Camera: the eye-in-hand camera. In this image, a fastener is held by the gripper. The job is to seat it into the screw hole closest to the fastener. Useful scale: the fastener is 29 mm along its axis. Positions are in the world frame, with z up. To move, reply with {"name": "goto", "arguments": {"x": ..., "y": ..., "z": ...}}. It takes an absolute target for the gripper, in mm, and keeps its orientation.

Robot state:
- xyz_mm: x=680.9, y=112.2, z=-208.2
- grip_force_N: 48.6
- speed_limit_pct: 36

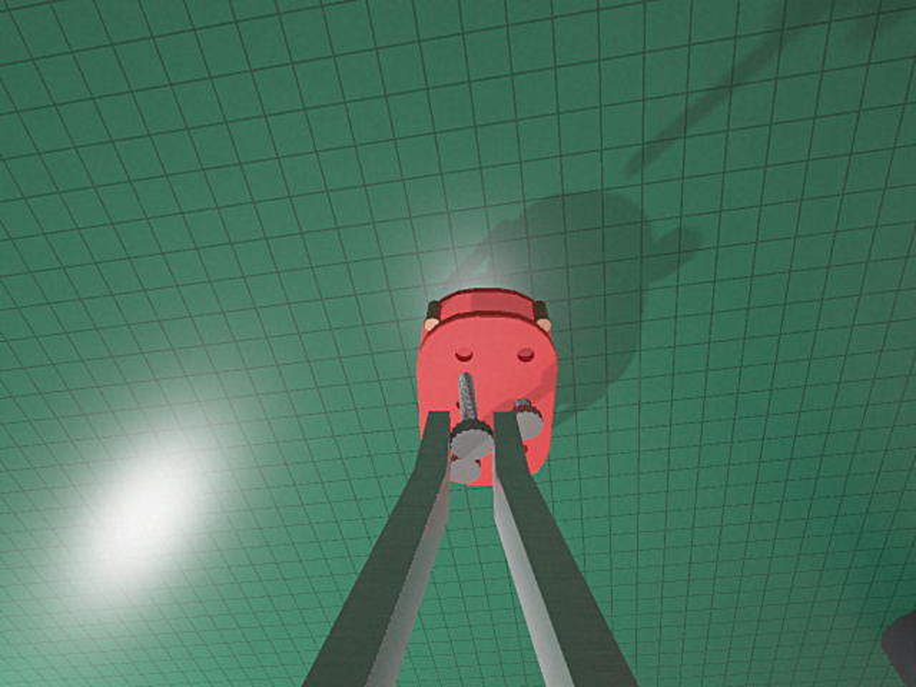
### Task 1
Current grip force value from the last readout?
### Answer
48.6 N

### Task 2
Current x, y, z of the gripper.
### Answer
x=680.9, y=112.2, z=-208.2
